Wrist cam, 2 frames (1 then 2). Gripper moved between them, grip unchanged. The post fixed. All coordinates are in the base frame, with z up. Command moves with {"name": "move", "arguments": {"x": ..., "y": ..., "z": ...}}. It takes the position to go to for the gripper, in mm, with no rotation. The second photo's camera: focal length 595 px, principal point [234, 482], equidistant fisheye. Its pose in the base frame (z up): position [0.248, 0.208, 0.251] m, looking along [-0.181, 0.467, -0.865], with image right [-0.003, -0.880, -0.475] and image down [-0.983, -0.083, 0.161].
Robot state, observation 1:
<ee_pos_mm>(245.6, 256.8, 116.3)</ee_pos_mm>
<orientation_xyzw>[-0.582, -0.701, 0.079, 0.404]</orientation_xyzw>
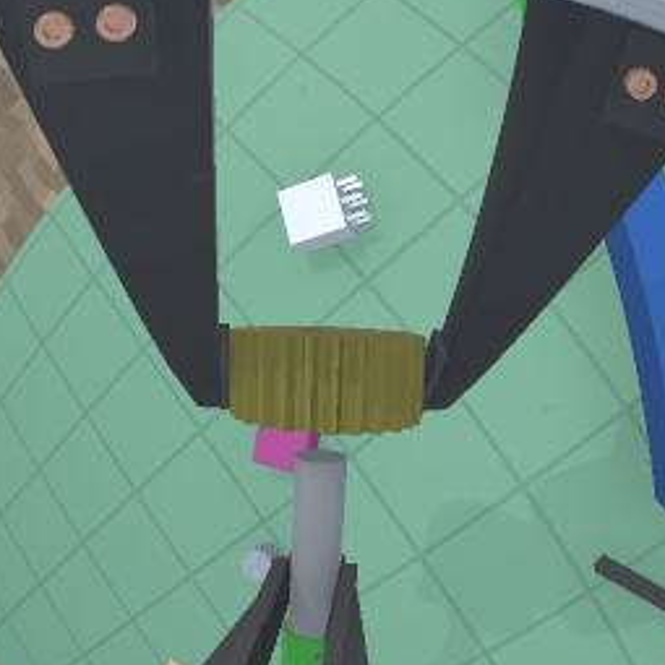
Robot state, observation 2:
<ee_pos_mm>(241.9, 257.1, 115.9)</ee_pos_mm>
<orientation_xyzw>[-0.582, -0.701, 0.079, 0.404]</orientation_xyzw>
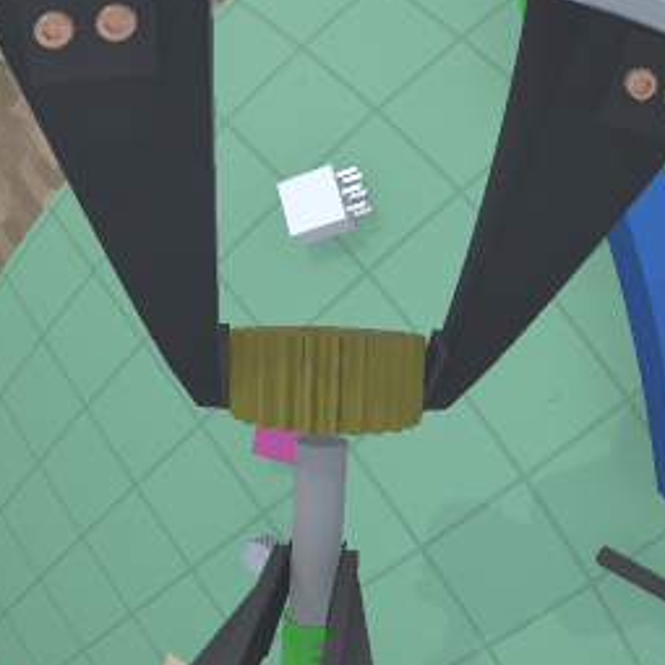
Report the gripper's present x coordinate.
241.9
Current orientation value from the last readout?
[-0.582, -0.701, 0.079, 0.404]
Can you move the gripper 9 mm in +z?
{"name": "move", "arguments": {"x": 241.9, "y": 257.1, "z": 124.9}}
